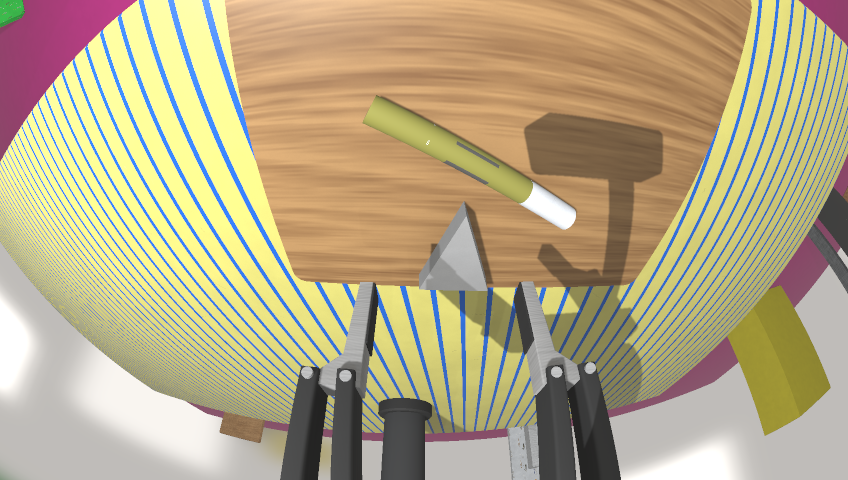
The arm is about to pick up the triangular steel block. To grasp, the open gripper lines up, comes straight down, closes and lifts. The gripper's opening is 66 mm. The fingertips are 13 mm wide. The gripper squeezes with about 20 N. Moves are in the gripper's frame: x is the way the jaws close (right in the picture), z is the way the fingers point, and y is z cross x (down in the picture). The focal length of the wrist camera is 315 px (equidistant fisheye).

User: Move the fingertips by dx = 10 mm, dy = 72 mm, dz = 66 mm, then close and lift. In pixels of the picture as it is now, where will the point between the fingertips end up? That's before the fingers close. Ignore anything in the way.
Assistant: (451, 281)

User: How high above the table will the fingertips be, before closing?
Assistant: 5 mm

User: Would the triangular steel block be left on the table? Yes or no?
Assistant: No

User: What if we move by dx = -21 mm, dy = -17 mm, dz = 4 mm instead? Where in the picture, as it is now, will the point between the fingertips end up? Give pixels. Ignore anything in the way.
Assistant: (401, 260)

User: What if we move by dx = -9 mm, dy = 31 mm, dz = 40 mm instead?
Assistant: (428, 271)

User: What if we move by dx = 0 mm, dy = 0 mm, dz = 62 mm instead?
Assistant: (443, 209)

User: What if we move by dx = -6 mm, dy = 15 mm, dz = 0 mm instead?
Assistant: (433, 309)

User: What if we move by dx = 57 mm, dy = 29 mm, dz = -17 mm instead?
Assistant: (550, 348)

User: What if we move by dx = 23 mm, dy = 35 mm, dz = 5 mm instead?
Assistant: (484, 321)

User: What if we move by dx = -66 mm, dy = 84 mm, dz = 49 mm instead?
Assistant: (354, 306)

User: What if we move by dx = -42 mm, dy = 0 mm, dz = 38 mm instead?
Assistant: (368, 236)
